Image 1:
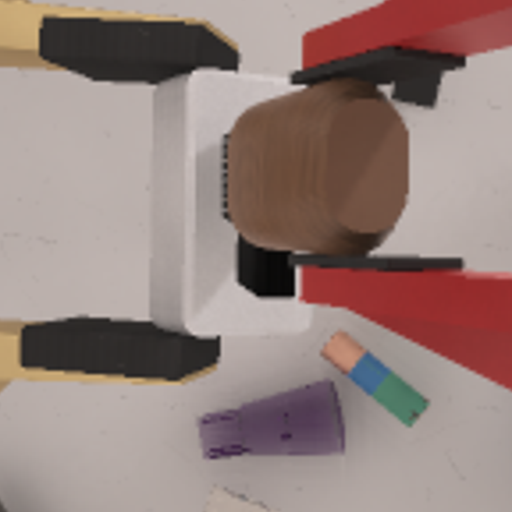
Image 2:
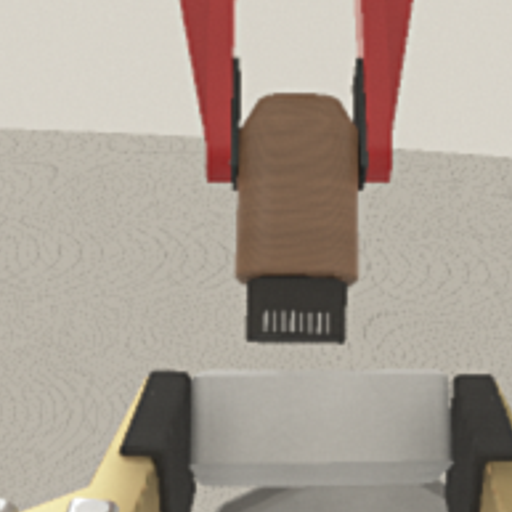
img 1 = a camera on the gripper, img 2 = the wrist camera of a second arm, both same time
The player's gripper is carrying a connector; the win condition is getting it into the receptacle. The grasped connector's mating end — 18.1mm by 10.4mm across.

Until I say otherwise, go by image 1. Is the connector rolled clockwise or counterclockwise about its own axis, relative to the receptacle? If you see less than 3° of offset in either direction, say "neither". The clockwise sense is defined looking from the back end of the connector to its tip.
neither
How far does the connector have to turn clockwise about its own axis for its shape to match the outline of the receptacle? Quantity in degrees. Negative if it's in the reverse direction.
0
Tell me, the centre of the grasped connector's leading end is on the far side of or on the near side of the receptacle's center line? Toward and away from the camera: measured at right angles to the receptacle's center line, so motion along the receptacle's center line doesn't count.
Near side
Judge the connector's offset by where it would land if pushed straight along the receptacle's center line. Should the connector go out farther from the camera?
Yes
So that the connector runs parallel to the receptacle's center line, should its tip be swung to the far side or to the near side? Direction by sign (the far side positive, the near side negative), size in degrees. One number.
-9
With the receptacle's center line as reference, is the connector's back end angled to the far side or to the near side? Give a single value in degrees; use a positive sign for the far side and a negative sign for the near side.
-9
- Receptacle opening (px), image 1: (266, 244)
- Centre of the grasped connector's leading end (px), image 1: (253, 177)
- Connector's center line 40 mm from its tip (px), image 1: (350, 167)
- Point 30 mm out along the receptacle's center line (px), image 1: (361, 246)
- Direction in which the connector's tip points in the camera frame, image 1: [-0.40, -0.04, 0.91]
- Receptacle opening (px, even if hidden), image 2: (354, 389)
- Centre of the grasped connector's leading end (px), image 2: (296, 339)
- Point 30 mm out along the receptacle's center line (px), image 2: (349, 240)
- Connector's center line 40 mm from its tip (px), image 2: (298, 130)
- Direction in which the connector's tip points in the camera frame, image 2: [-0.01, 0.98, -0.21]
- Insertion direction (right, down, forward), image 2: [0.02, 0.93, -0.36]
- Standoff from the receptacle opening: 8 mm
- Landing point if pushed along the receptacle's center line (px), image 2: (296, 380)
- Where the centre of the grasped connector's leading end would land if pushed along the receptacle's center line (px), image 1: (232, 179)
